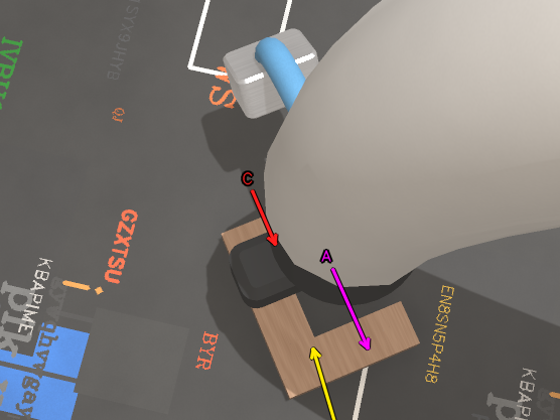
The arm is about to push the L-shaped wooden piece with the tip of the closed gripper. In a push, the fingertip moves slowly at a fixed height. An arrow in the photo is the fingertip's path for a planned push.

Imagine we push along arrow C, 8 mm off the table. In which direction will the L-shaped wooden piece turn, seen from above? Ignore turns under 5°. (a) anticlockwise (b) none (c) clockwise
b
